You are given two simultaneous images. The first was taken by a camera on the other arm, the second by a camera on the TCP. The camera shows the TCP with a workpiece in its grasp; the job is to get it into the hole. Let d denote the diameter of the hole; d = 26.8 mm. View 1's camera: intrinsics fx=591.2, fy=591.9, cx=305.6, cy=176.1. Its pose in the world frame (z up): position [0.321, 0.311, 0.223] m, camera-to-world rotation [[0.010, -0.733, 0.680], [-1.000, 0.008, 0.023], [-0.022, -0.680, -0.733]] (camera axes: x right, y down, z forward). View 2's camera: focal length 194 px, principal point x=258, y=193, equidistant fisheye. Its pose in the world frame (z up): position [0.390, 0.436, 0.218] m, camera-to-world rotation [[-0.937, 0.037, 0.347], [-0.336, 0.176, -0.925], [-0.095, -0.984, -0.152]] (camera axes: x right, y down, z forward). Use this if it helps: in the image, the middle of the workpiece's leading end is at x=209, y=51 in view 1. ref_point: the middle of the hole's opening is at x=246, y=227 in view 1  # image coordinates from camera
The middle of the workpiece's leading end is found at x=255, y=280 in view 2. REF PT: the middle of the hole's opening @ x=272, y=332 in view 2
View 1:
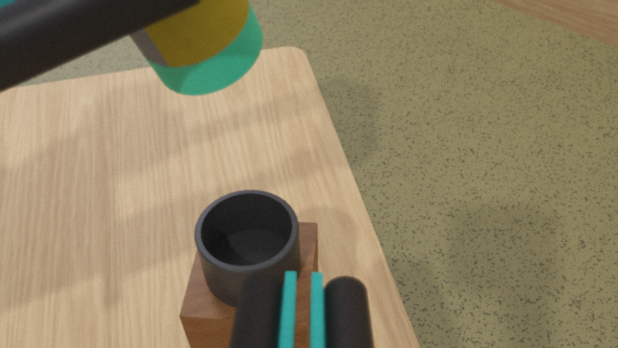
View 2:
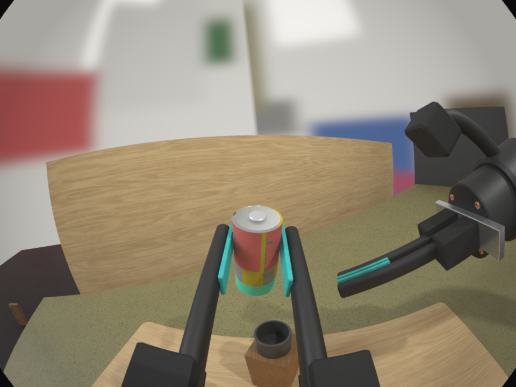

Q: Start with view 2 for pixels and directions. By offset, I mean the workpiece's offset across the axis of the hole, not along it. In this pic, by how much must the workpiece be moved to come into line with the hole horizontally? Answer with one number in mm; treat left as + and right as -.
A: -8.1 mm
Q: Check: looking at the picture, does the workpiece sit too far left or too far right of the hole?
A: Too far left
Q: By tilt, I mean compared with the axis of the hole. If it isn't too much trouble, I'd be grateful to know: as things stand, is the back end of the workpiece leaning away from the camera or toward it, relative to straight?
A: Toward
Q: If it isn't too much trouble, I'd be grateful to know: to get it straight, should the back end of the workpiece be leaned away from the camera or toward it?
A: Away
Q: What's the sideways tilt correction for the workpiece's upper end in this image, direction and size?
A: Left, 6.2°
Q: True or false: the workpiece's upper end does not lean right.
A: false
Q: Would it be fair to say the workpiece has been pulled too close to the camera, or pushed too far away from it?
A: pulled
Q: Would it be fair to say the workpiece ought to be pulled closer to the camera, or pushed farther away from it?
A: pushed
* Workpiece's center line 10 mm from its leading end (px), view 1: x=192, y=20
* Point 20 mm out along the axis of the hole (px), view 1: x=239, y=181
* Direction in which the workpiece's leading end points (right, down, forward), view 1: [0.24, 0.50, 0.83]
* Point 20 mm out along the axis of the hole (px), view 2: x=271, y=316
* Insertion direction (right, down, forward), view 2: [0.10, 0.98, 0.15]
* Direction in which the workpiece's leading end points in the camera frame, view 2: [-0.03, 0.91, 0.42]
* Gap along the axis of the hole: 56.5 mm
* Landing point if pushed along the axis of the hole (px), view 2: x=262, y=334
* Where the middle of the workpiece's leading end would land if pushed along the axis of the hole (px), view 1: x=236, y=208
